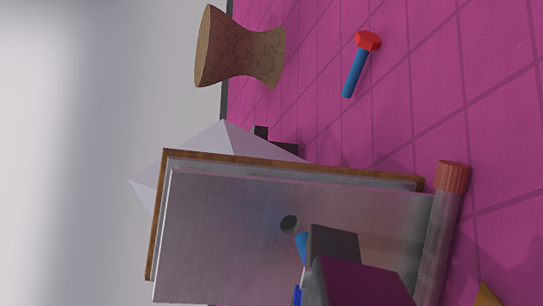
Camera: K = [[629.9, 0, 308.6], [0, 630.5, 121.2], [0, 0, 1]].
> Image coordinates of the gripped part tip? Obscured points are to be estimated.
[302, 237]

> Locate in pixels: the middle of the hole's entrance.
[289, 224]

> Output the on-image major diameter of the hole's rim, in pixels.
20

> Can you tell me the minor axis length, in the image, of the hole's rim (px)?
18

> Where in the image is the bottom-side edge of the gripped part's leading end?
[302, 243]

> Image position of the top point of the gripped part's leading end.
[303, 231]

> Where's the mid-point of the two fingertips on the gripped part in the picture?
[323, 272]

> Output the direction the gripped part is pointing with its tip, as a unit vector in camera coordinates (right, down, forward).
[-0.21, -0.38, 0.90]

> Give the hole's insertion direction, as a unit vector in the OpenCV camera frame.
[-0.28, -0.20, 0.94]

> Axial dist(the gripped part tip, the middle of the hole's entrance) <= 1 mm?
No

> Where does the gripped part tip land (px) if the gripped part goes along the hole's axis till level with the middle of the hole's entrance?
[298, 231]

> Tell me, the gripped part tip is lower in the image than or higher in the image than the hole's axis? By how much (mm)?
2.7 mm lower

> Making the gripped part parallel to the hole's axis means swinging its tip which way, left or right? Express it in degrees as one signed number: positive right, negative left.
-3.6

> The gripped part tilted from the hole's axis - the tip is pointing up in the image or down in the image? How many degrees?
Hard to tell from this view: probably between 18.0° up and 11.0° down. A closer look or another angle would help.

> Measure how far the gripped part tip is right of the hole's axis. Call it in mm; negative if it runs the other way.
2.8

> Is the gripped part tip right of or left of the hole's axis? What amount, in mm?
2.8 mm right
